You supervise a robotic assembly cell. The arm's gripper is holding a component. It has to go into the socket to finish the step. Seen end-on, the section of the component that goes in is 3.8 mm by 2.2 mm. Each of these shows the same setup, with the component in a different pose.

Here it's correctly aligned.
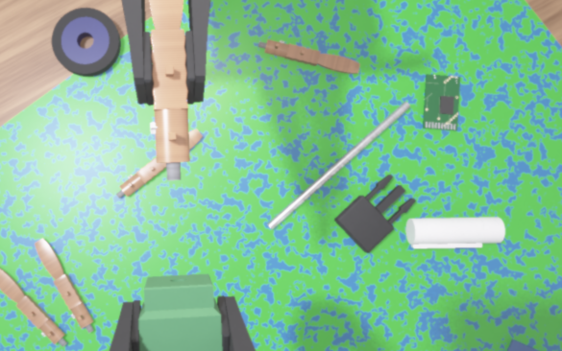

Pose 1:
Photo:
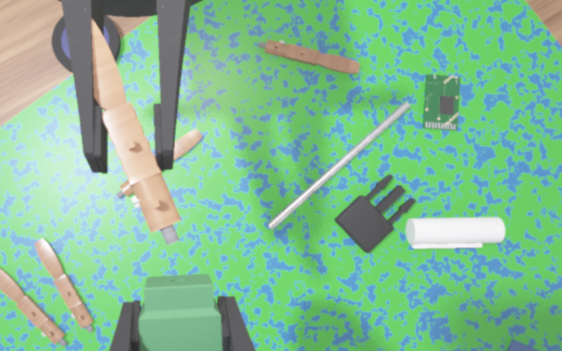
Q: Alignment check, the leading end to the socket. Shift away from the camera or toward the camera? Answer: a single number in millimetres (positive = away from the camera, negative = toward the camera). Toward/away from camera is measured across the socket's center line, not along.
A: -1
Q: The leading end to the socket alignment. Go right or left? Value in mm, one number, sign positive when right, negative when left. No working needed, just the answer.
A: 1
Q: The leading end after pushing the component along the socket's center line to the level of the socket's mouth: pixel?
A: [174, 279]
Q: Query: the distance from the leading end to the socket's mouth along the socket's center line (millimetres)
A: 10

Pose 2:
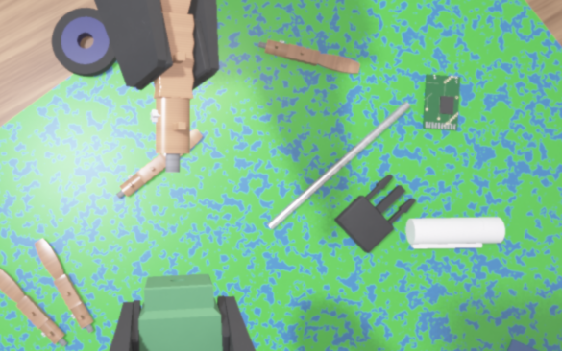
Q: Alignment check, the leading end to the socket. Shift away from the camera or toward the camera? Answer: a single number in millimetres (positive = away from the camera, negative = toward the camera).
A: 7
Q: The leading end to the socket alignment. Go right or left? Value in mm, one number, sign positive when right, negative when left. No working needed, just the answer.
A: 0
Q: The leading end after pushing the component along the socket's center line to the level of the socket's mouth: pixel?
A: [177, 285]
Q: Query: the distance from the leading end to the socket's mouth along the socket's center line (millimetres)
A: 29

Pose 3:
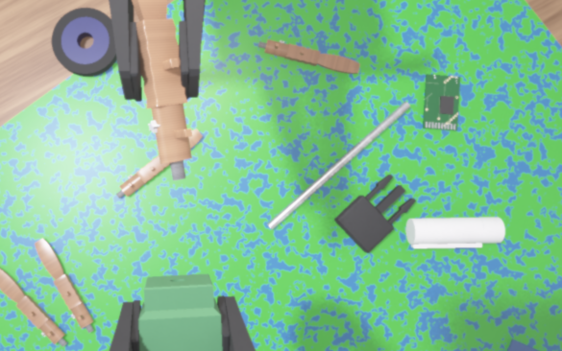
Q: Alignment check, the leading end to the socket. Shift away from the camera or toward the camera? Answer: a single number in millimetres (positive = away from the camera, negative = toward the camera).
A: 8
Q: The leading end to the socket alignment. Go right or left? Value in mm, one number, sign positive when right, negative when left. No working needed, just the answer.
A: -1
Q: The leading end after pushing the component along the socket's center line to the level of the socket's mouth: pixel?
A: [184, 285]
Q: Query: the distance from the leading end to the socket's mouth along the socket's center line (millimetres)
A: 27

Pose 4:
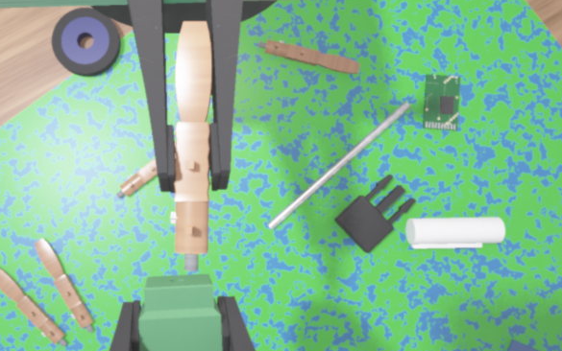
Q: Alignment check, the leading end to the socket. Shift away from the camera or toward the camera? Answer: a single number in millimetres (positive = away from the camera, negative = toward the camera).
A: 0
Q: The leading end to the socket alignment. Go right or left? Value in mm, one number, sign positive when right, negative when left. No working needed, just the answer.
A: -4
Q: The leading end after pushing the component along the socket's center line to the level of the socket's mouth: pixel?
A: [191, 279]
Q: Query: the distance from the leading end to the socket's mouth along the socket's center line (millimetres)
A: 2

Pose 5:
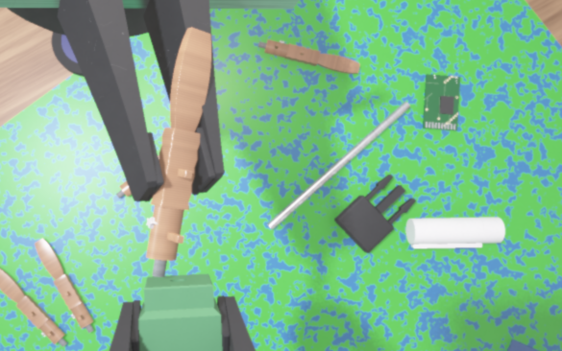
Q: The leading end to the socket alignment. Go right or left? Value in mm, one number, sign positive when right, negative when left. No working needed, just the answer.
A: 5
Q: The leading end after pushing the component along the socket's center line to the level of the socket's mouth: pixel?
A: [158, 281]
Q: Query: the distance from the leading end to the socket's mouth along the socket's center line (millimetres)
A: 1

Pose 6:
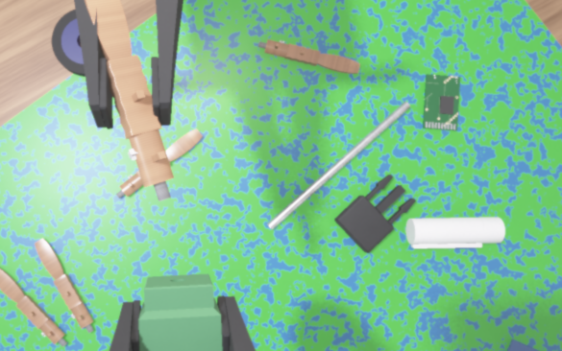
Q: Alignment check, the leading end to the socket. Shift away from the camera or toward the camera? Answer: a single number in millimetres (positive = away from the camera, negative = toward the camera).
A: -3
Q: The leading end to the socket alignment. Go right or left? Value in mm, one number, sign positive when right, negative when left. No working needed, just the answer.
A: 3
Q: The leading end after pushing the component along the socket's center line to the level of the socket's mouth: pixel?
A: [168, 278]
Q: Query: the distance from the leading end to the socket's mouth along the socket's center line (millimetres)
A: 22

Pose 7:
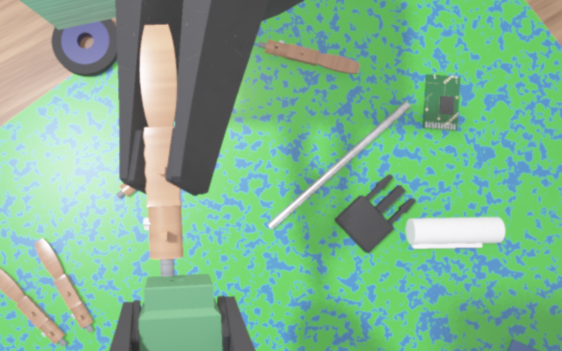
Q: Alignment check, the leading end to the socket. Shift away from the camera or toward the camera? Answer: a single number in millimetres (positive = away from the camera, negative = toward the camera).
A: 0
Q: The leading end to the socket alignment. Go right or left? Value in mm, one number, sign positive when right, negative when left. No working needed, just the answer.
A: 3
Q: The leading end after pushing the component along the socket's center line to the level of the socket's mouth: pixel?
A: [167, 281]
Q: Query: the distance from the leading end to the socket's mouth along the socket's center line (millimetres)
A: 1
